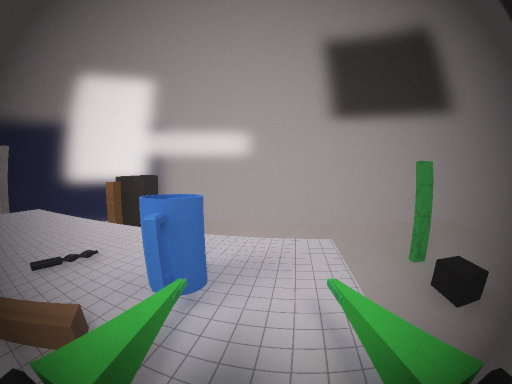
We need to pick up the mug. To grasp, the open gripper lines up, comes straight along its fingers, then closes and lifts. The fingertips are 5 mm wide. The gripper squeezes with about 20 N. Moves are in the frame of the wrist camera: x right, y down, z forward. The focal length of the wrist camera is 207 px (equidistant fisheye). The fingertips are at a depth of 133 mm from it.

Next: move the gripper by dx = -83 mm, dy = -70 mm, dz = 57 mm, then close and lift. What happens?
The fingers miss it, and close on air.

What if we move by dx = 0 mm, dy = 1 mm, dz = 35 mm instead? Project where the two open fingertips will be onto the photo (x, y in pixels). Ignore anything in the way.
[199, 267] and [314, 266]

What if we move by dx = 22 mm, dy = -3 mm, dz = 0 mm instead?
[217, 279] and [355, 274]

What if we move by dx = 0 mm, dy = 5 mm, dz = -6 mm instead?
[185, 291] and [328, 291]

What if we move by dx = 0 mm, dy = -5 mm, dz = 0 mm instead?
[186, 275] and [327, 275]

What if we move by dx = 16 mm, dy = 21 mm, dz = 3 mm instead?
[211, 306] and [342, 301]

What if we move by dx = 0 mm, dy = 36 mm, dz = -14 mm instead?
[187, 331] and [327, 331]

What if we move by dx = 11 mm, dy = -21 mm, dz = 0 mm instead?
[199, 254] and [343, 252]
